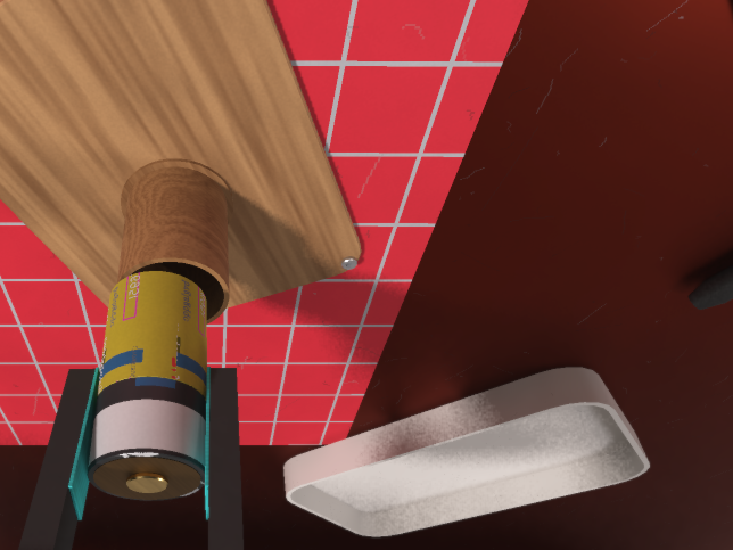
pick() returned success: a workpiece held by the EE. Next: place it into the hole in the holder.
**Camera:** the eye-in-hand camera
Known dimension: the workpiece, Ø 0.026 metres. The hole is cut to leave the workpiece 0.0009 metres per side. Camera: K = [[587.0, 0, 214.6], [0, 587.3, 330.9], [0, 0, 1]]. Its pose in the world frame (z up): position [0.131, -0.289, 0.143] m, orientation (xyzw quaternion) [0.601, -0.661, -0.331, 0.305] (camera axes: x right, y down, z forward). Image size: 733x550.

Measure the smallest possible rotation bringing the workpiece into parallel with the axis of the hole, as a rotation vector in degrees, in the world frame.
[0, 0, 0]

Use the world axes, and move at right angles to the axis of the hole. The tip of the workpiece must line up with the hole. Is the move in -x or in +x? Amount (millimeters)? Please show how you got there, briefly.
Move right ≈ 3.8 mm, along [-0.20, -0.98, 0.00]
Move away from the camera ≈ 0.0 mm, along [-0.98, 0.20, 0.00]
x: 3.8 × -0.2 + 0.0 × -0.98 = -0.8 mm
So: -x, 0.8 mm

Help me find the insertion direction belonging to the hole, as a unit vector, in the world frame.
[0.00, 0.00, -1.00]

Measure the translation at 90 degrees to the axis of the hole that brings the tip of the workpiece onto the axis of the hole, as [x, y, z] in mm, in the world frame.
[-0.7, -3.7, 0.0]

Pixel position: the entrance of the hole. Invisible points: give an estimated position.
x=172, y=297

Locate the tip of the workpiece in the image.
x=158, y=302

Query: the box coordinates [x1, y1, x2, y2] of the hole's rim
[121, 261, 224, 327]

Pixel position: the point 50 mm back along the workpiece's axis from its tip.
x=147, y=480

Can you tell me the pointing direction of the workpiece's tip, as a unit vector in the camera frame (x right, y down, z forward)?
[-0.01, -0.80, 0.60]

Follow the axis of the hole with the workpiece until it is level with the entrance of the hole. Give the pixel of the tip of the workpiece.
x=158, y=296
